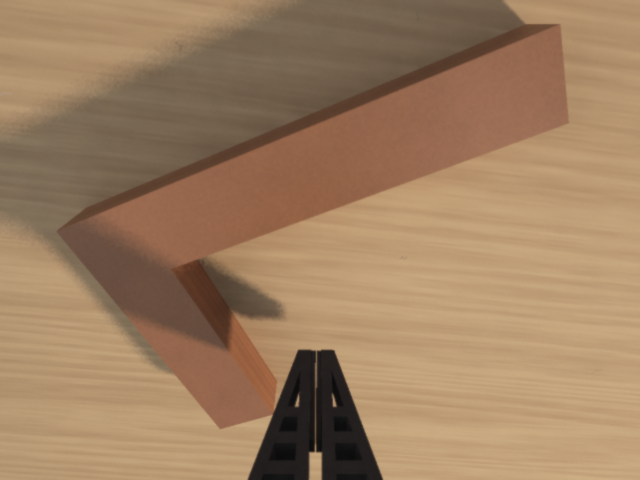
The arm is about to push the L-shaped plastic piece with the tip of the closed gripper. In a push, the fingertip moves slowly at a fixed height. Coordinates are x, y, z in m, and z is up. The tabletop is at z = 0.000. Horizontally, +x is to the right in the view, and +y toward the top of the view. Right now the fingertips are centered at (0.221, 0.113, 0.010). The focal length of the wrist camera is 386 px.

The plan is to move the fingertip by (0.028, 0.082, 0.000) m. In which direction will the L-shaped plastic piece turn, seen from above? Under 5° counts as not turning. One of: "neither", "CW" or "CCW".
CCW
